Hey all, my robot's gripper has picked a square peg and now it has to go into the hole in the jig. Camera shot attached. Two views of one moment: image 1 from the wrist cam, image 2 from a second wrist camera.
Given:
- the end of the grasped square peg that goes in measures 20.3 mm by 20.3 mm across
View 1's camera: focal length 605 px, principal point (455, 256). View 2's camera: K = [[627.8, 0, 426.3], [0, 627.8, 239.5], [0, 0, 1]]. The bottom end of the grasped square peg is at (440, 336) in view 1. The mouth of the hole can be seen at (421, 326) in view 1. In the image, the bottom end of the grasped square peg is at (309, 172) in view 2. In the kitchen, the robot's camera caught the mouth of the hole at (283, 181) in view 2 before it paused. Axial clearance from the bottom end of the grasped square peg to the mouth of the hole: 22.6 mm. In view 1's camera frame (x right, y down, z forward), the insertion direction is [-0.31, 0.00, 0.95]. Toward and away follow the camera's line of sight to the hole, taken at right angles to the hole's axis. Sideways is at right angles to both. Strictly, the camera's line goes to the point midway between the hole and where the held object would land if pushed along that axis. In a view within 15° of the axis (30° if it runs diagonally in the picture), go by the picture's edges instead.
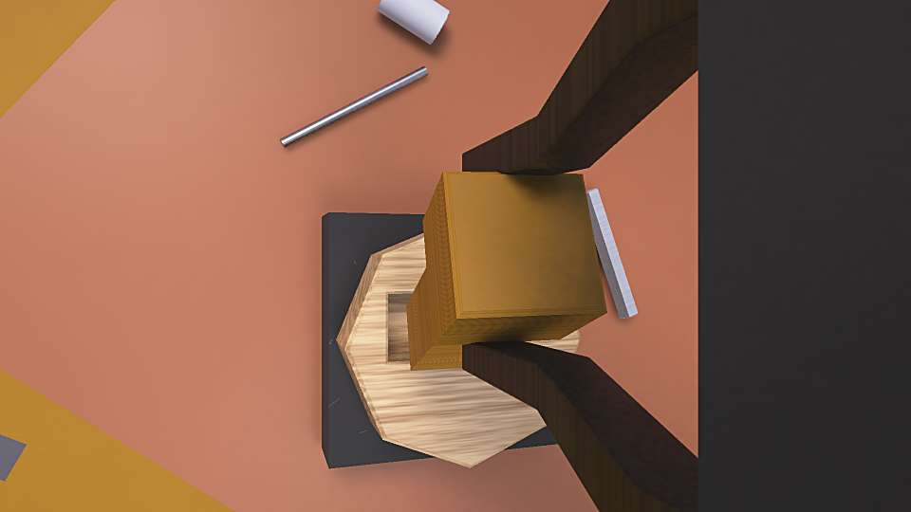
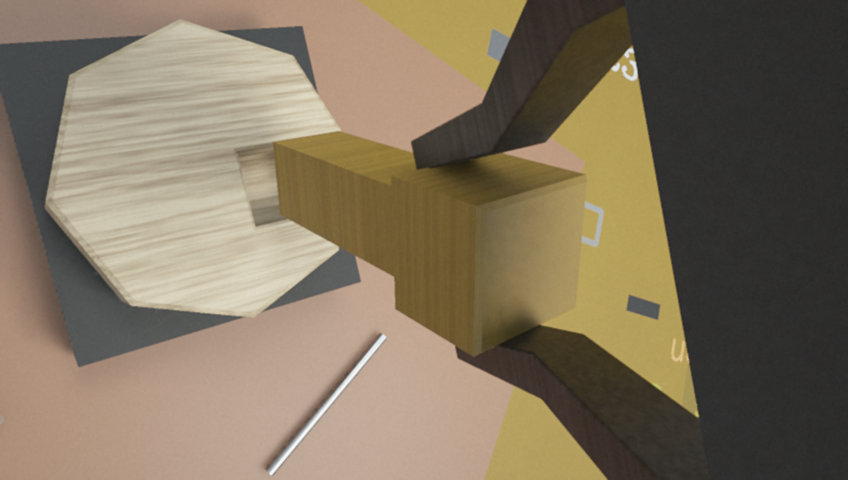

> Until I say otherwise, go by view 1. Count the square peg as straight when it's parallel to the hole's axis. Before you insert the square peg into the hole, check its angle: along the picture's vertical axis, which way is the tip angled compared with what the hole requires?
Down

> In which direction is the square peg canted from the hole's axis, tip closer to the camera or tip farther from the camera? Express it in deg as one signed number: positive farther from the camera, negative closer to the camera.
13

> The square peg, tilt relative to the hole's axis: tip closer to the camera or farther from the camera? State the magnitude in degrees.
farther, 13°

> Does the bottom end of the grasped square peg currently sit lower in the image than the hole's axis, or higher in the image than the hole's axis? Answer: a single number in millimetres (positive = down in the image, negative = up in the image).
0.2
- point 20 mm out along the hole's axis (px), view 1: (438, 334)
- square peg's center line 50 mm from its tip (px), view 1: (481, 289)
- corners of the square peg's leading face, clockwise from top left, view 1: (406, 305), (469, 303), (475, 367), (410, 370)
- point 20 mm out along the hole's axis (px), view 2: (307, 174)
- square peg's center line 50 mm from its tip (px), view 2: (423, 218)
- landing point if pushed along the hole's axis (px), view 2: (282, 180)
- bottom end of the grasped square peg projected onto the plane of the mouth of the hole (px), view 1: (421, 327)

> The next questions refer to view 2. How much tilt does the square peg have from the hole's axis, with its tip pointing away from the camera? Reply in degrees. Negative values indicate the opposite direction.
-3

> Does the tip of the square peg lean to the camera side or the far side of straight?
It leans to the camera side, by 3°.
